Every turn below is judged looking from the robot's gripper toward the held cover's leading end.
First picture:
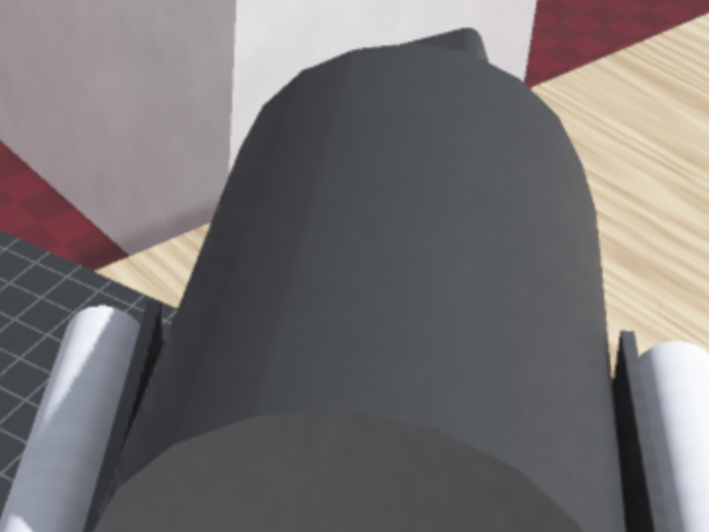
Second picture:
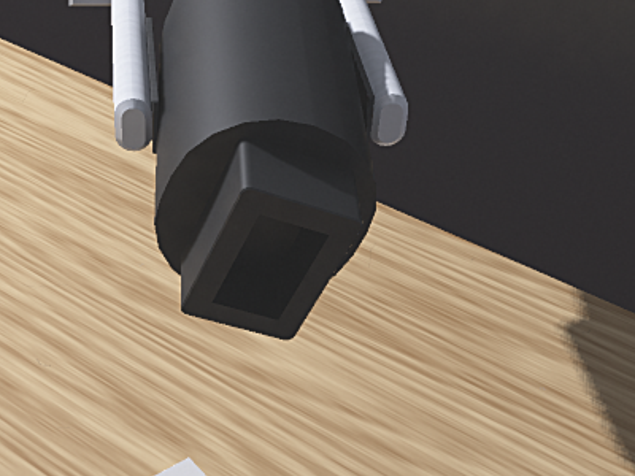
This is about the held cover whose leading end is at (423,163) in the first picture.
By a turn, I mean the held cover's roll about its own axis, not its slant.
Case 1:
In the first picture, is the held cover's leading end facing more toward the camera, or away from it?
Away
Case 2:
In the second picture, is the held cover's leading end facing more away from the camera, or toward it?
Toward
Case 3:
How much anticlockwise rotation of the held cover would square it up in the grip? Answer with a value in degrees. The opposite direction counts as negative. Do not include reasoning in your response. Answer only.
-20.0
